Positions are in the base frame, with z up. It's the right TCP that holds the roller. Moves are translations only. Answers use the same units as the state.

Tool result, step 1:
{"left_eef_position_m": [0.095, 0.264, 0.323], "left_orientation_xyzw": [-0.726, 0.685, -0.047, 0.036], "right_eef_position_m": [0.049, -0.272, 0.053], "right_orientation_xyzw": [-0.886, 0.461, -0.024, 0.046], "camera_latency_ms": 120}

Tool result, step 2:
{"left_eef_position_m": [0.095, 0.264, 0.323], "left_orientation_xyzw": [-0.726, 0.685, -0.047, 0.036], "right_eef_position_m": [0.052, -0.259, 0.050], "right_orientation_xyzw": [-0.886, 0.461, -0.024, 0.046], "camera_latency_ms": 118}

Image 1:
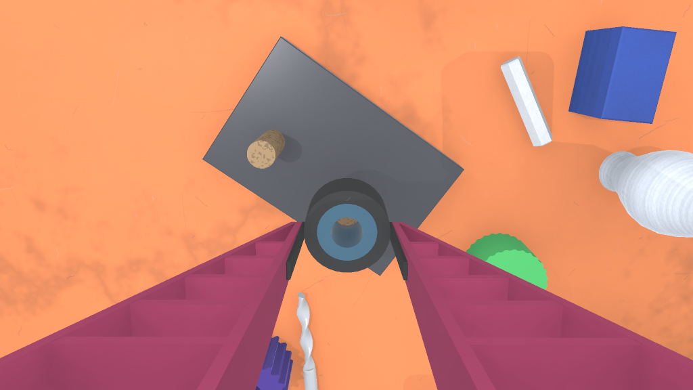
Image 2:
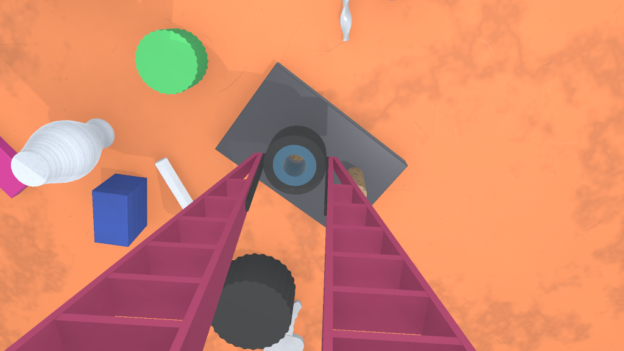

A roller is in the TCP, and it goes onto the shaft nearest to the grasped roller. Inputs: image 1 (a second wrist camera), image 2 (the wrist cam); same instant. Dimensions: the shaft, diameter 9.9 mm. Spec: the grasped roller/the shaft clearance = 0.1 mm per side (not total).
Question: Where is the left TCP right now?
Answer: [0.095, 0.264, 0.323]

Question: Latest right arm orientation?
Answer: [-0.886, 0.461, -0.024, 0.046]

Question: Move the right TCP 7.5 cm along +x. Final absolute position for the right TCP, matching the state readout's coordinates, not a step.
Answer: [0.127, -0.259, 0.050]
